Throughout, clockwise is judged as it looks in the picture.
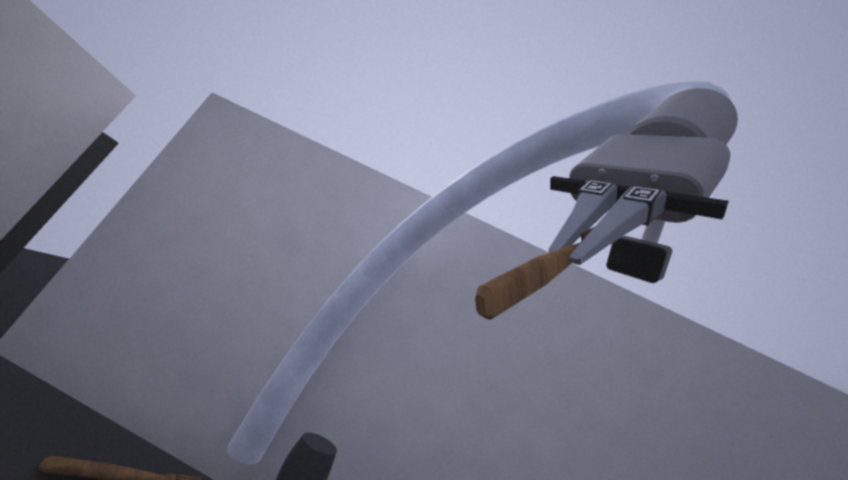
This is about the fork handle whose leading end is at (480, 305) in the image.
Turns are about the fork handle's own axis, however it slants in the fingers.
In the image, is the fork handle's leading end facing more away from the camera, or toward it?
toward

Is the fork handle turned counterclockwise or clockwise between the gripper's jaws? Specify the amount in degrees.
13 degrees counterclockwise
